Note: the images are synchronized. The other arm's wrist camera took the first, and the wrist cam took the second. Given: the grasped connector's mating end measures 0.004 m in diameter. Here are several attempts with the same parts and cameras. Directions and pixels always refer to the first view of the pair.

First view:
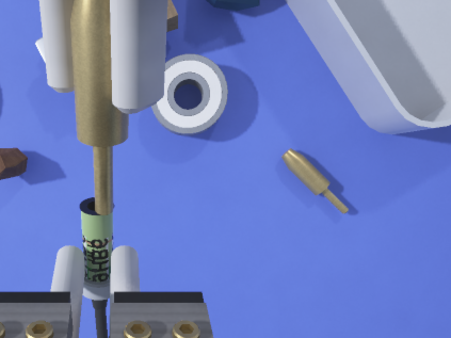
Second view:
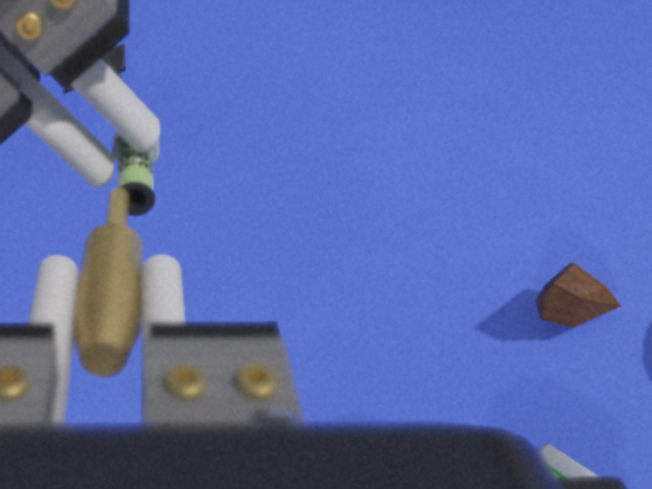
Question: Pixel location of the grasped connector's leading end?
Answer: (104, 212)
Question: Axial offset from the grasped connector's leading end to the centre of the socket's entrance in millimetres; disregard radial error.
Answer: 0.2 mm

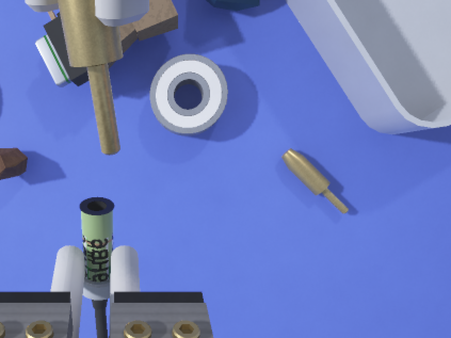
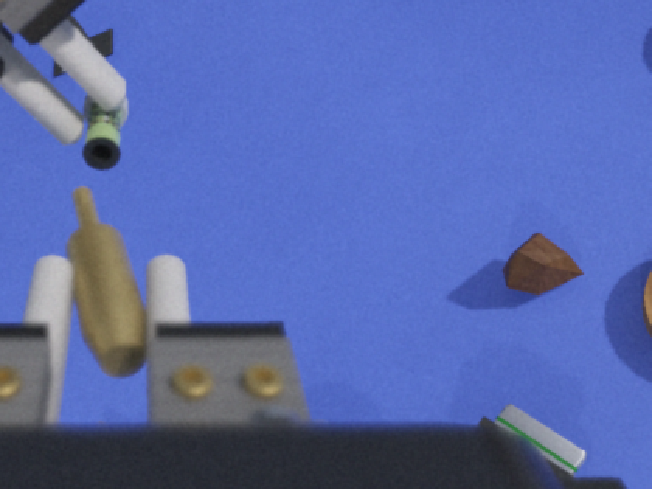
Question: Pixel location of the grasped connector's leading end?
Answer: (111, 152)
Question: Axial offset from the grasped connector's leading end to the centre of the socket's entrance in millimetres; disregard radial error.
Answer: 13.3 mm

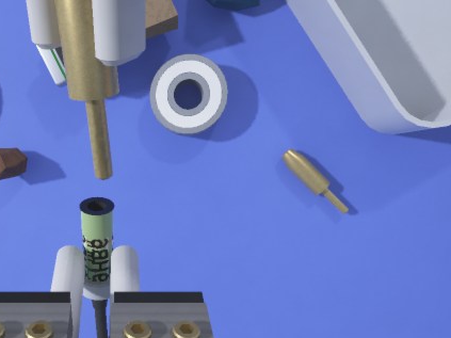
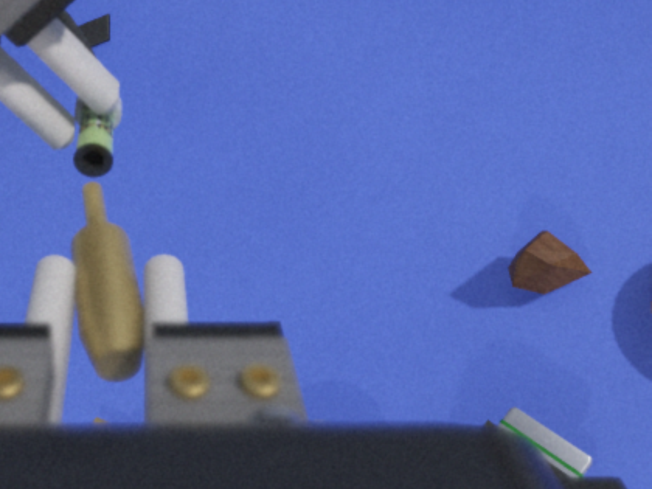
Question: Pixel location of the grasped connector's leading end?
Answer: (104, 177)
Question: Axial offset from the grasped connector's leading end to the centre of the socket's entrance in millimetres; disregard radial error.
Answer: 6.1 mm
